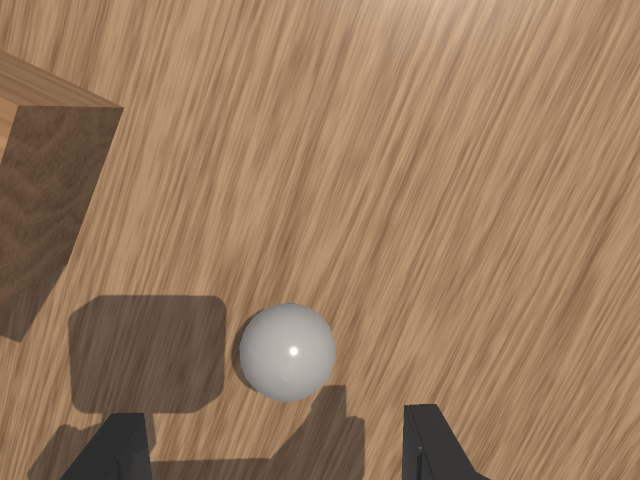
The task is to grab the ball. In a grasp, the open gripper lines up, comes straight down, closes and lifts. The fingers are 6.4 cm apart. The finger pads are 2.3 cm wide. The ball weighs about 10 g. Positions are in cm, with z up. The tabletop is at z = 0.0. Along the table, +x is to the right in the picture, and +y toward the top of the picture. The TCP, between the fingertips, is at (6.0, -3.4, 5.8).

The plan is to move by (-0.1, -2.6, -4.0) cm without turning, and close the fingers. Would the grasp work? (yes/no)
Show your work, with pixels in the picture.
Open fingertips: (189, 437) and (373, 432)
Their height above the table: 1.9 cm
Way in: clear.
Between the pads: nothing. They close 0.4 cm to the side of it.
Answer: no

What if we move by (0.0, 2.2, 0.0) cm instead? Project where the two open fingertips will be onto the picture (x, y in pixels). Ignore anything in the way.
(141, 374) and (406, 367)
